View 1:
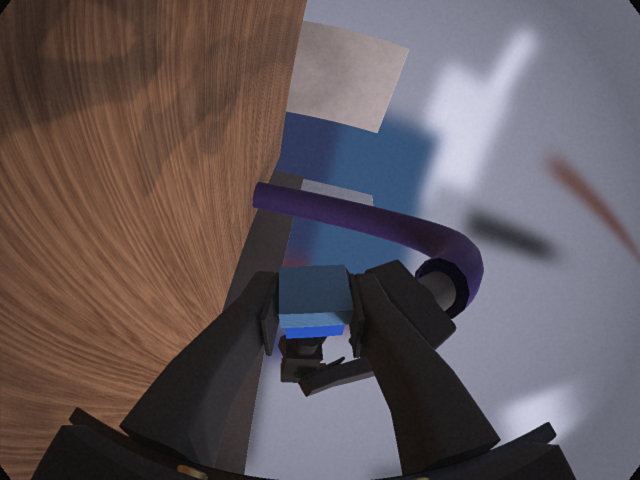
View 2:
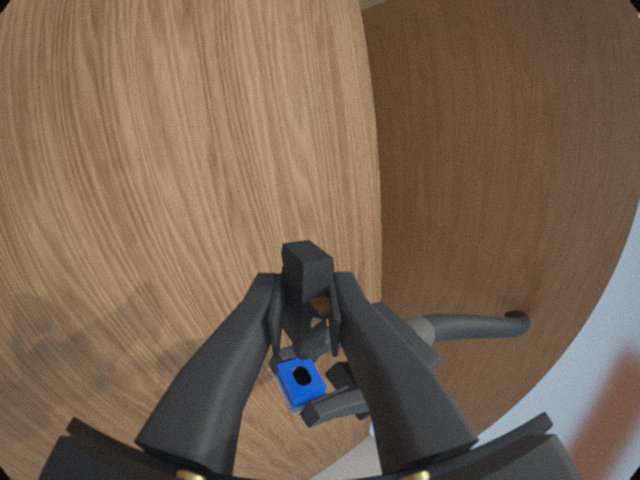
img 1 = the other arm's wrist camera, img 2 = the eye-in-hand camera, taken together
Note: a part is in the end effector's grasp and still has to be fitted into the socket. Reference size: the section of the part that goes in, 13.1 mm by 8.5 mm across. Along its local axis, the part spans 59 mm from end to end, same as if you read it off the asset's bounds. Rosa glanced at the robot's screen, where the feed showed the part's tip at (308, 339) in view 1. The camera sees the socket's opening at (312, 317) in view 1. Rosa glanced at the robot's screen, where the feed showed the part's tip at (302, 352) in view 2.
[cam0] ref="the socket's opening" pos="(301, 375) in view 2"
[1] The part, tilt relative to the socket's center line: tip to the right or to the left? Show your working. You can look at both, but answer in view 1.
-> Tip at (308, 339)
50 mm back along its center line: (295, 371)
If it were straight, that would be at (307, 367)
The difference has a component of 10.9 px to the left
At about 1.38 px/mm, that's 10.9 / 1.38 = 7.9 mm
Its rear end leans asin(7.9 / 50) = 9° that way, so its tip points to the right
Answer: Right
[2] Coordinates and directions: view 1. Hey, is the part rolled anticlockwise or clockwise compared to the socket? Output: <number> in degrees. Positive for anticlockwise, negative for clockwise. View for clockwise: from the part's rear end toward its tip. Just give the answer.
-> +2
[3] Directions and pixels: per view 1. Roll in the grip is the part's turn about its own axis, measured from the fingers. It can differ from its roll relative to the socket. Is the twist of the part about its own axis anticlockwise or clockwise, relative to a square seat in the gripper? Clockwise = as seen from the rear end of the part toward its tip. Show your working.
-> Across its tip, its midline runs from (297, 339) to (318, 340)
Square in the fingers, that would run from (298, 343) to (317, 336)
So it's rolled about 27° anticlockwise
Answer: Anticlockwise
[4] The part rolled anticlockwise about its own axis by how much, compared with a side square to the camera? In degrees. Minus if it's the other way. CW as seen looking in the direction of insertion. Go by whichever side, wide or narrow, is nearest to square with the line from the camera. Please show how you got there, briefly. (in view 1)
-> Across its tip, its midline runs from (297, 339) to (318, 340)
Square to the camera, that would run from (297, 336) to (318, 343)
So it's rolled about 20° clockwise
Answer: -20
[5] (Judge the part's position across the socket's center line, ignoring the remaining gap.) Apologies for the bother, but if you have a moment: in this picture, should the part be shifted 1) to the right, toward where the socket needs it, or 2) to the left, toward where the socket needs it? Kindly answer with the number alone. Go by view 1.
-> 1
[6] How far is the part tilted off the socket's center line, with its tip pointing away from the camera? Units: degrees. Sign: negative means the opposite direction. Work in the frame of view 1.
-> +4
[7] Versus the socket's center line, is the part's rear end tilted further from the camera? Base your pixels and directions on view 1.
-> No
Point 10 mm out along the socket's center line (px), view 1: (311, 327)
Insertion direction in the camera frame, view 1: [0.06, -0.75, -0.66]
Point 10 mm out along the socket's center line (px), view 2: (302, 368)
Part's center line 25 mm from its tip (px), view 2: (303, 316)
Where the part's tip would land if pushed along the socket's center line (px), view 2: (300, 373)
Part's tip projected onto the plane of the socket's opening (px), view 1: (308, 317)
